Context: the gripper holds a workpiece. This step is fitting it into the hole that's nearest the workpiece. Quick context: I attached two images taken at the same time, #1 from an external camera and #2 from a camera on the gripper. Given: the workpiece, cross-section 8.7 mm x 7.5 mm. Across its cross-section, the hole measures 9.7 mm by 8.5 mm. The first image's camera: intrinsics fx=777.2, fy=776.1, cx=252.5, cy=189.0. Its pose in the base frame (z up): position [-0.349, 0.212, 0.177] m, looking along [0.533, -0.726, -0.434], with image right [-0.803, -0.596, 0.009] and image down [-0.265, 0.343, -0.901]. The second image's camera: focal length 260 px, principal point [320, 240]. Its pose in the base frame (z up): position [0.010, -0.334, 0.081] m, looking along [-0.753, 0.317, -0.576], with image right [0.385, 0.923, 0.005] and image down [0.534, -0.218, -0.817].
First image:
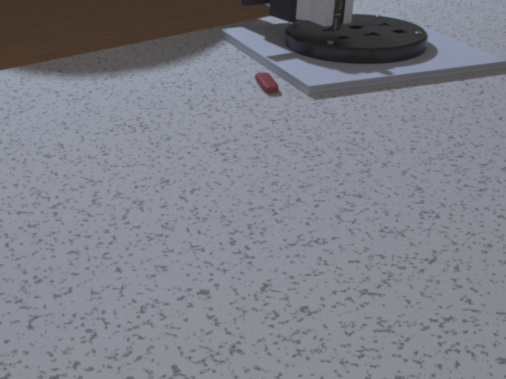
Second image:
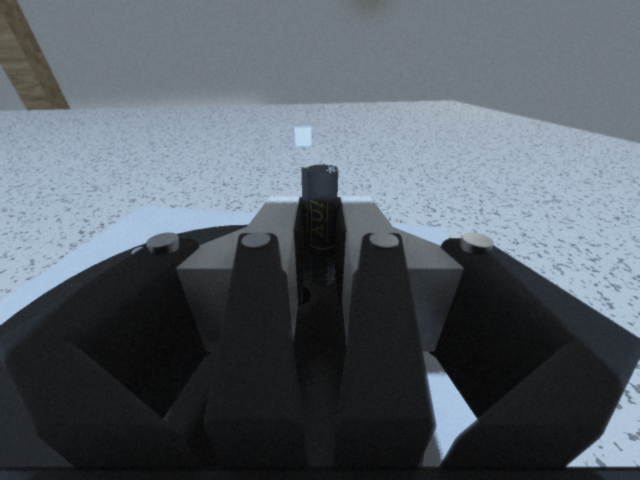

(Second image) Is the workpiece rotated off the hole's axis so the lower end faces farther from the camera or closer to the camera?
closer

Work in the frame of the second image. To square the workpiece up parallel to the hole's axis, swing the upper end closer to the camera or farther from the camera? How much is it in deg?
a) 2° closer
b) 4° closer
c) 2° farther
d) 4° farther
b

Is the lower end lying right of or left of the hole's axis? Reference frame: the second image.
right

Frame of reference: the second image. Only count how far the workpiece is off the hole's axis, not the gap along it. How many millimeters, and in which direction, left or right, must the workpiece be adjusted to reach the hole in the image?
8 mm, left
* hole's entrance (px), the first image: [342, 37]
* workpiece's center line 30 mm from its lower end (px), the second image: [322, 179]
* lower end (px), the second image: [322, 277]
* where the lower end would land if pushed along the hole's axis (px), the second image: [321, 295]

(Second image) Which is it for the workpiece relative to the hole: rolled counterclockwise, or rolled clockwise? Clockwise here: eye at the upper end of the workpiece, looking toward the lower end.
counterclockwise

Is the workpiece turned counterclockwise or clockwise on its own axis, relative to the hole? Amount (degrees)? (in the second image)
counterclockwise, 8°
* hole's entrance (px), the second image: [297, 294]
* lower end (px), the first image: [334, 29]
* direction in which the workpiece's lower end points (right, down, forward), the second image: [0.00, 0.86, 0.52]
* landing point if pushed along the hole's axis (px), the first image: [334, 38]
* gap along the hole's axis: 7 mm
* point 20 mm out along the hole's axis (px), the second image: [294, 242]
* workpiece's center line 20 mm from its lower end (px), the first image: [337, 3]
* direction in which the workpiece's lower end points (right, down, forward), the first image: [-0.05, 0.87, 0.49]

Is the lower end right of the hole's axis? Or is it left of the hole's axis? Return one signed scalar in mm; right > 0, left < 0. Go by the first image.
-6

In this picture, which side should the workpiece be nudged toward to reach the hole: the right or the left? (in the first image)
It should be nudged toward the right.
